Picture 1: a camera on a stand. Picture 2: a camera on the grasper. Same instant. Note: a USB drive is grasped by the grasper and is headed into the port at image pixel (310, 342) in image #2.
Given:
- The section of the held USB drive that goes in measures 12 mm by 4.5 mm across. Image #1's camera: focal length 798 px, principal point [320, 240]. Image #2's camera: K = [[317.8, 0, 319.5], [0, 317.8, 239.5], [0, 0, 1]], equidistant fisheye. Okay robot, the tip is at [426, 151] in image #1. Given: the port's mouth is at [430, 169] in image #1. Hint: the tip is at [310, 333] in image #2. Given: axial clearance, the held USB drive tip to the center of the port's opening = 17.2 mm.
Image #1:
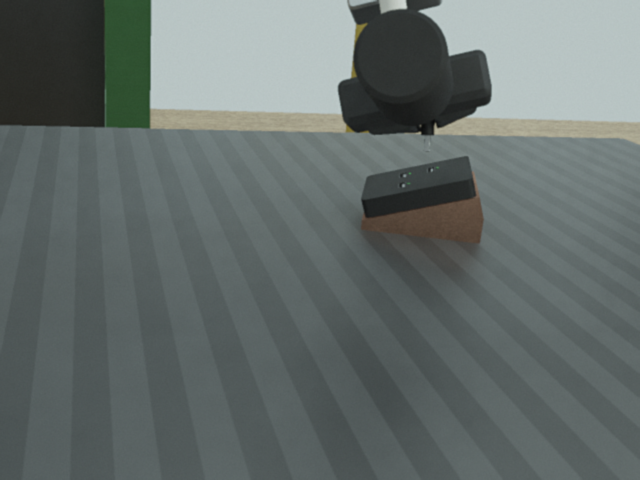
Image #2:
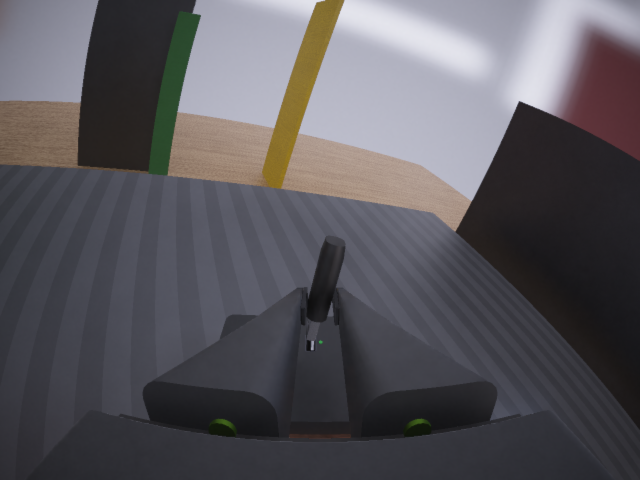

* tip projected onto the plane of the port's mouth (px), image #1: [431, 172]
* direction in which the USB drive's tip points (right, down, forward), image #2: [-0.23, 0.93, 0.29]
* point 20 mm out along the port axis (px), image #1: [425, 145]
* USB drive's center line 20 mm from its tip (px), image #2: [319, 299]
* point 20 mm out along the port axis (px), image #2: [310, 316]
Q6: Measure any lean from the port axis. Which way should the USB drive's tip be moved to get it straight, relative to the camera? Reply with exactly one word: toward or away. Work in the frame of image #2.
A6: away
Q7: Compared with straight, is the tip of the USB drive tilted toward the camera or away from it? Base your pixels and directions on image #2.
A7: The tip is tilted 12.0° toward the camera.
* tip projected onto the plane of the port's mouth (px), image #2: [311, 355]
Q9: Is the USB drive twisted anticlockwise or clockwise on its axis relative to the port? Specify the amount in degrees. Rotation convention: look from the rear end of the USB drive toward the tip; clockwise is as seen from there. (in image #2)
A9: 0.0 degrees
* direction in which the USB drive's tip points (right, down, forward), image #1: [-0.03, 0.99, 0.13]
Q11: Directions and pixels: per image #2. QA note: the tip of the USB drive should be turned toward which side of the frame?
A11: Right
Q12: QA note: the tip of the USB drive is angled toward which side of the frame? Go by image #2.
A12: Left
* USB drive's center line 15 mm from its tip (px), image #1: [427, 131]
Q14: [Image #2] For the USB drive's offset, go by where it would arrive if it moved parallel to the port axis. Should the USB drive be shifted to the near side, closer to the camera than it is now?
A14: No
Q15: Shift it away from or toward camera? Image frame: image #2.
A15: Away
